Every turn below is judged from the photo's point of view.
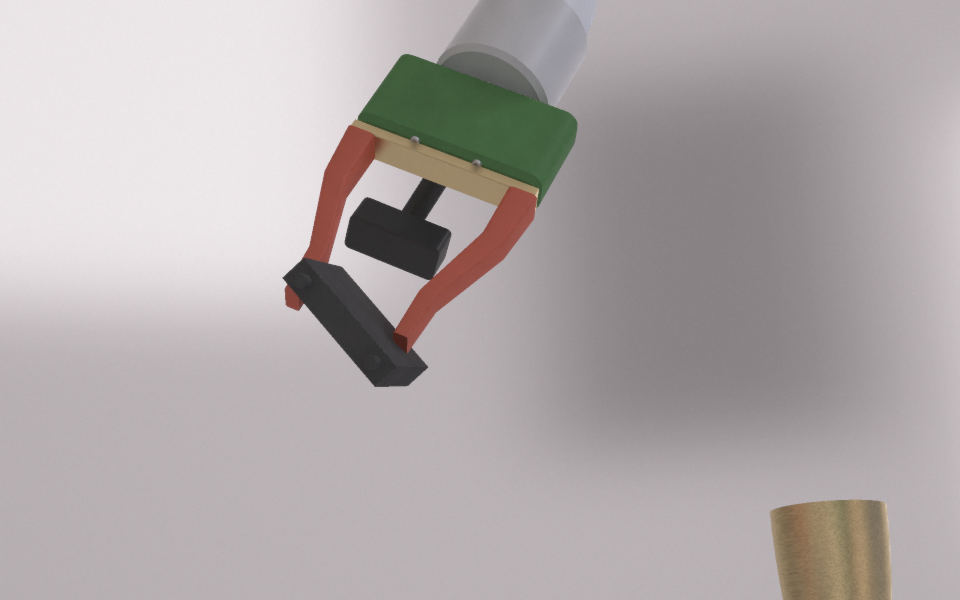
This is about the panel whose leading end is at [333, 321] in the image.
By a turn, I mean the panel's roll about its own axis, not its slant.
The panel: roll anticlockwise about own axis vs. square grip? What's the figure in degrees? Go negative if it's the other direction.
-26.6
